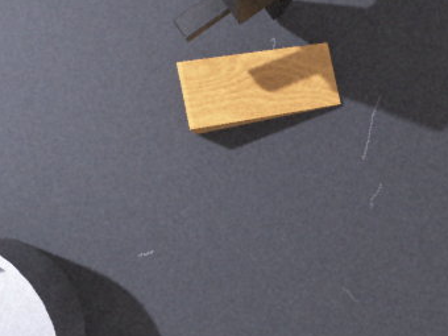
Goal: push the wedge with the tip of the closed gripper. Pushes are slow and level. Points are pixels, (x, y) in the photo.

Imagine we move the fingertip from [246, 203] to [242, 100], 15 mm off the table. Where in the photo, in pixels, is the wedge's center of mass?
[242, 90]

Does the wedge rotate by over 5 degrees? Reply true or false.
false
